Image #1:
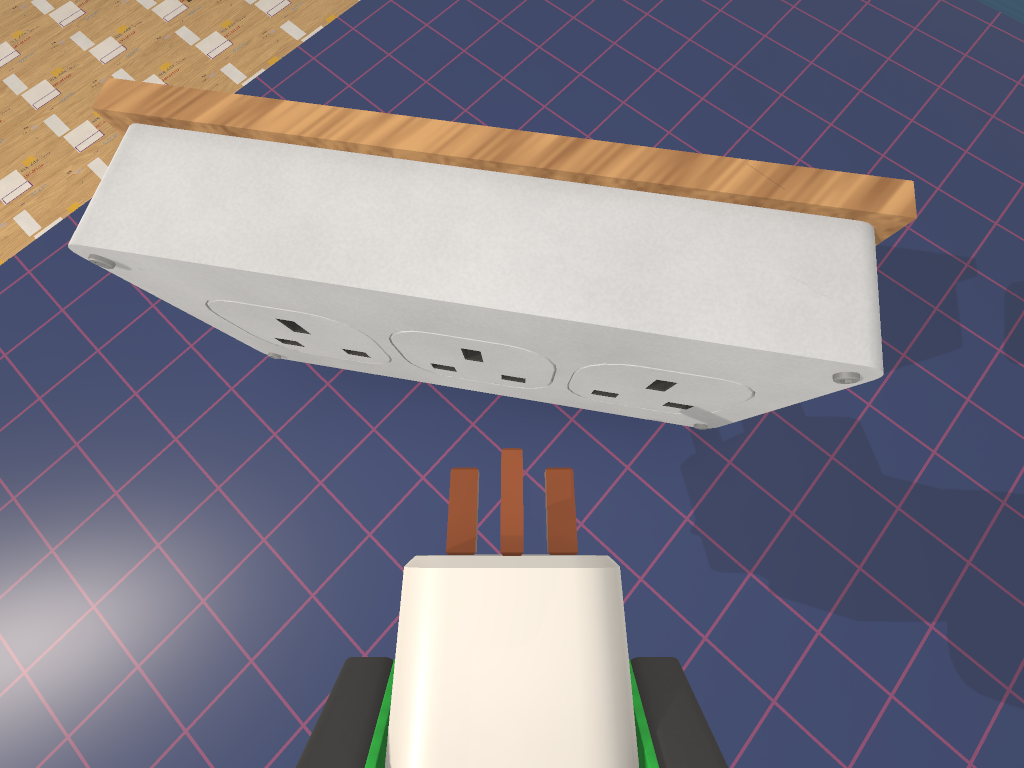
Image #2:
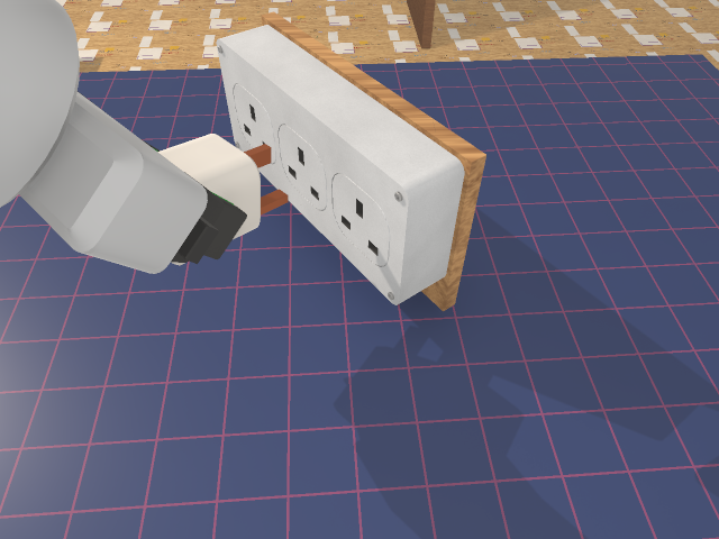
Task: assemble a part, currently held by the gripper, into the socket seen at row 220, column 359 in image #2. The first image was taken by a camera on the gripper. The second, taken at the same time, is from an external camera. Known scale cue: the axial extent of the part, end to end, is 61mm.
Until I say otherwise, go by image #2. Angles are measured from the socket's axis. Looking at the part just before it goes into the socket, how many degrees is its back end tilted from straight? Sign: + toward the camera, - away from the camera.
+12.8°
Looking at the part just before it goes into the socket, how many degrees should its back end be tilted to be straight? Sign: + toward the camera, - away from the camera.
-12.8°
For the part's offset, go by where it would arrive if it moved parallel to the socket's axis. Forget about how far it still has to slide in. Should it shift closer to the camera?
Yes
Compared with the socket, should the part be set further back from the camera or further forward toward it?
Further forward
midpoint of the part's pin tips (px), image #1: (511, 460)
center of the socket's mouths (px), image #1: (651, 392)
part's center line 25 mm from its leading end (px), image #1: (511, 591)
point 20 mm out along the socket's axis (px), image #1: (645, 464)
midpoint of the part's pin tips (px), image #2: (268, 167)
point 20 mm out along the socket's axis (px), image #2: (324, 238)
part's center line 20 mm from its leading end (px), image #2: (233, 181)
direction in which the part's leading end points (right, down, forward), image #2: [0.68, -0.43, 0.60]
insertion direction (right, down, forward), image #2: [0.80, -0.44, 0.41]
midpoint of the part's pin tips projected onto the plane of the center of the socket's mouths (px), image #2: (316, 147)
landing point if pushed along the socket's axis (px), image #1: (531, 346)
